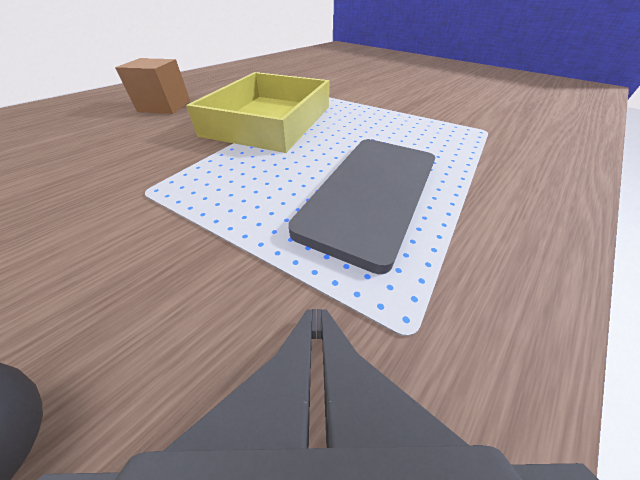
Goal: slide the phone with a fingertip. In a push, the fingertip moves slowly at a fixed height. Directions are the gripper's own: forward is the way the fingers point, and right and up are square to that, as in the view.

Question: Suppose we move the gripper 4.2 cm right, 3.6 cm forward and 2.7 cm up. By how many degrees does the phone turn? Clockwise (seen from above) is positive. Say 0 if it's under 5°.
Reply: -7

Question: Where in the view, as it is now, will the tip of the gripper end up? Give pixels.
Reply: (381, 247)
